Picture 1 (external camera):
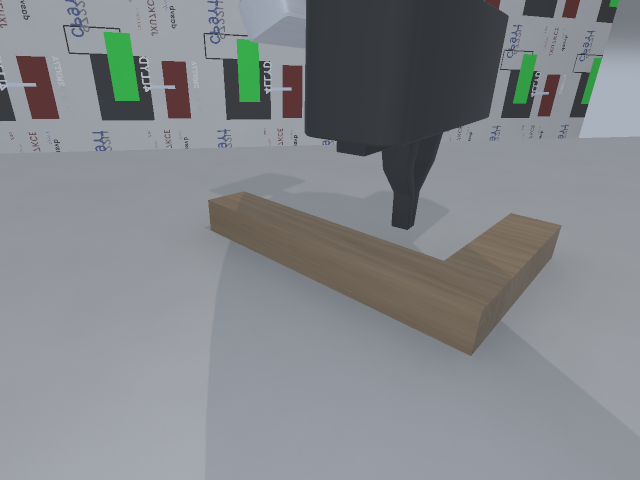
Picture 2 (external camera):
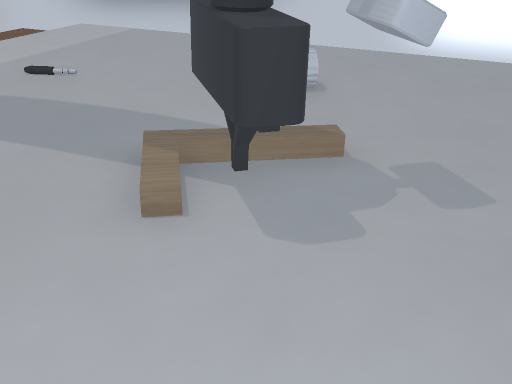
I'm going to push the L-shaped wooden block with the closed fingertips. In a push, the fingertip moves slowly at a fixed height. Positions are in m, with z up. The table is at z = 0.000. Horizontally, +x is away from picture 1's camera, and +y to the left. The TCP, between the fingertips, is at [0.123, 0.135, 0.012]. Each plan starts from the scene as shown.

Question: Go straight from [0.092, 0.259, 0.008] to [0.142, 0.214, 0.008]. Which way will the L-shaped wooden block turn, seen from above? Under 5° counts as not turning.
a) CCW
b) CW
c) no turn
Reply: b

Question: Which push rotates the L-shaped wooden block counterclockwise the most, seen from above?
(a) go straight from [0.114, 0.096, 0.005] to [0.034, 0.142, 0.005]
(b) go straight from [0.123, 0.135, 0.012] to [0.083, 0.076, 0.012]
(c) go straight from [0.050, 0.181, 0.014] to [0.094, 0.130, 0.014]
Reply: (c)

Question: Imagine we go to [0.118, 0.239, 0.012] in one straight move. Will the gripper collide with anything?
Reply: Yes

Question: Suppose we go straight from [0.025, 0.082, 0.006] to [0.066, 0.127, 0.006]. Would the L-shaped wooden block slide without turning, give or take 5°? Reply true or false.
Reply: true

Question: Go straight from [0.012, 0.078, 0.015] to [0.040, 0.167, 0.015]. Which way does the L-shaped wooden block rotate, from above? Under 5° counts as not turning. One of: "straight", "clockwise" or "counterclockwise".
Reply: clockwise

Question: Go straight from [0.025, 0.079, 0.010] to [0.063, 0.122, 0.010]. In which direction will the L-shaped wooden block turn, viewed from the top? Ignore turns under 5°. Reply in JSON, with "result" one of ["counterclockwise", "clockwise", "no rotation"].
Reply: {"result": "no rotation"}
